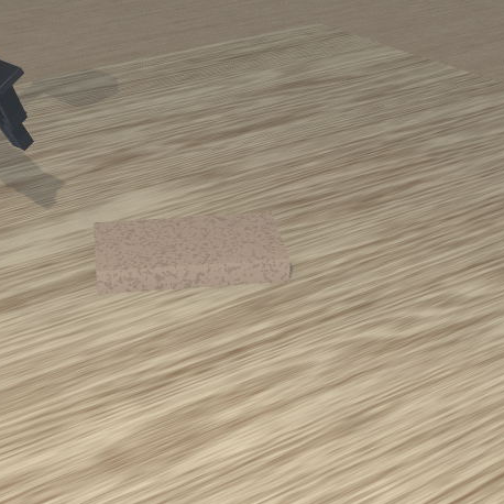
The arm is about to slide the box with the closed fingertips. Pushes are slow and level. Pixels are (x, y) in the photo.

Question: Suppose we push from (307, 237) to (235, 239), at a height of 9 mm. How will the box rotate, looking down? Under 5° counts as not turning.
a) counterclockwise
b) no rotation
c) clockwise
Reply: a
